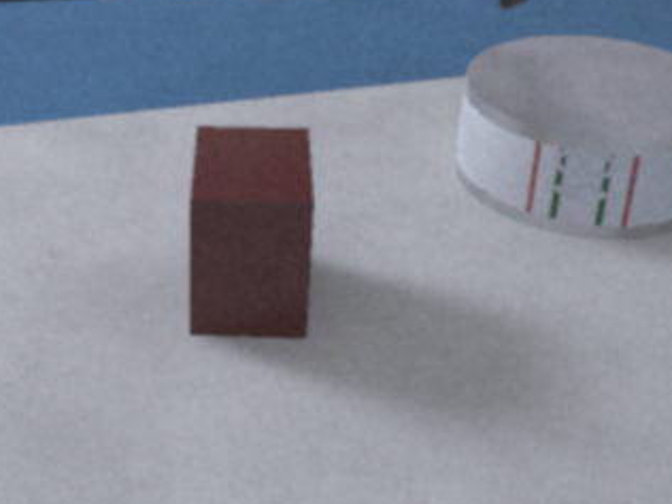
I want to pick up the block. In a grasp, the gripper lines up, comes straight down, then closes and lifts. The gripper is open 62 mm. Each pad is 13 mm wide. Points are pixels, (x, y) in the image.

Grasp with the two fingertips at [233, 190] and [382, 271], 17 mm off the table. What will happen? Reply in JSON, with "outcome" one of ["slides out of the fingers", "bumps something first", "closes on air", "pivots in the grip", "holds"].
{"outcome": "slides out of the fingers"}
